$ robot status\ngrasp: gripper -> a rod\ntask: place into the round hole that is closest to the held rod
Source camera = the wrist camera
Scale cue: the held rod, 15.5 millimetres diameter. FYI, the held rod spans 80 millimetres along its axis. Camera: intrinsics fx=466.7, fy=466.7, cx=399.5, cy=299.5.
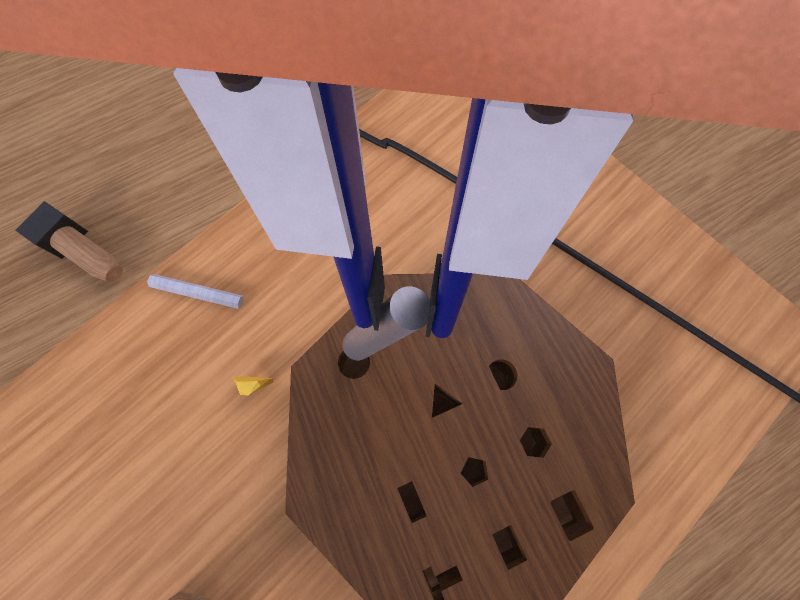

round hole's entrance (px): (353, 362)
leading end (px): (357, 345)
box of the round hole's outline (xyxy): [337, 346, 370, 378]
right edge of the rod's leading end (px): (372, 345)
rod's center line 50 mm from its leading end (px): (386, 325)
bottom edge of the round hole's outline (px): (353, 378)
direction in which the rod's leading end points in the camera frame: [-0.31, 0.25, 0.92]
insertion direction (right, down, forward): [-0.02, 0.28, 0.96]
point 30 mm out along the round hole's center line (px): (349, 352)
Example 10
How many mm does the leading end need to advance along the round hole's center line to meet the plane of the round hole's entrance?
Can't tell exactly from nearly end-on: roughly 0 to 21 mm. A side view would settle it.
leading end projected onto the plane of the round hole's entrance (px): (359, 348)
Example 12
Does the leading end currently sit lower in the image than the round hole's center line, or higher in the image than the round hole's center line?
higher
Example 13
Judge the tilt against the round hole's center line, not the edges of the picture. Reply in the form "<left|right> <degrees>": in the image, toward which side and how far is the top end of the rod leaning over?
right 17
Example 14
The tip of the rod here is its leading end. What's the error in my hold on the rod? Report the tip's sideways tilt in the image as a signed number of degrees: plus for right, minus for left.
-17°
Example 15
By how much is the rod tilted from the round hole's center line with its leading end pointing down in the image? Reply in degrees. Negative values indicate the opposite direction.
-1
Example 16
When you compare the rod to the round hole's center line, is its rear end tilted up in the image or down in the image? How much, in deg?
down, 1°
